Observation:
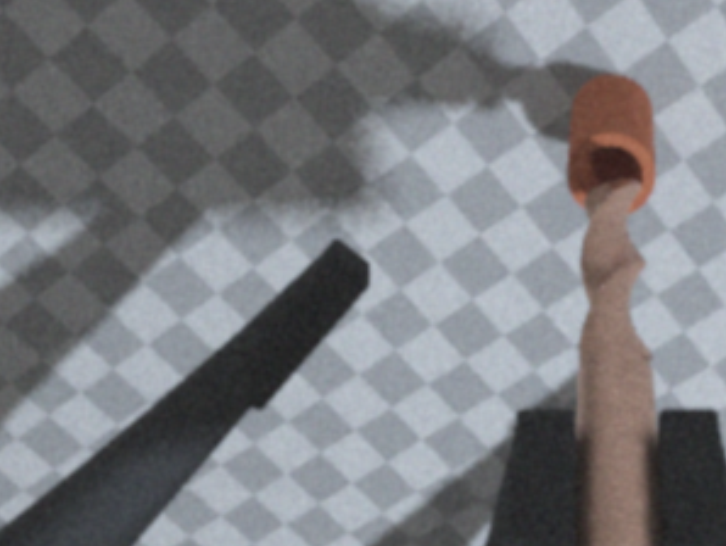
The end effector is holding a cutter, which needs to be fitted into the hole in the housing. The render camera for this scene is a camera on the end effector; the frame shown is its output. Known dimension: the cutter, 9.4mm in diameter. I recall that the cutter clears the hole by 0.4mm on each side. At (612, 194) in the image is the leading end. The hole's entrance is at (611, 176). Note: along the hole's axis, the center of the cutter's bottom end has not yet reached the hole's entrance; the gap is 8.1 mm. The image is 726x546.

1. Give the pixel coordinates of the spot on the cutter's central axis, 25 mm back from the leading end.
(613, 278)

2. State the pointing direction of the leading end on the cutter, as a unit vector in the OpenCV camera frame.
[-0.01, -0.62, 0.78]

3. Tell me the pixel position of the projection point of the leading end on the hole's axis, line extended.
(610, 198)

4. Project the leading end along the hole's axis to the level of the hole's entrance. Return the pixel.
(612, 172)

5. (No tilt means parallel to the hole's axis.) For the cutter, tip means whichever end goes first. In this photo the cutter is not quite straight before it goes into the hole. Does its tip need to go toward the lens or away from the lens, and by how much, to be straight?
Away from the lens, 2°

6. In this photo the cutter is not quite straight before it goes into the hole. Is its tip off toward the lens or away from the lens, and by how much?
Toward the lens, 2°

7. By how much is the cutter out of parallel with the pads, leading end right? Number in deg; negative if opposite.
0

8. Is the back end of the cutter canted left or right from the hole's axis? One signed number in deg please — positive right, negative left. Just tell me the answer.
1

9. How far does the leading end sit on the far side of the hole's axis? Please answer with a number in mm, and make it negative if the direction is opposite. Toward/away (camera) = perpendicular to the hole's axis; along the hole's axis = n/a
-1

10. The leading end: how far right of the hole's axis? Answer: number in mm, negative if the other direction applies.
0
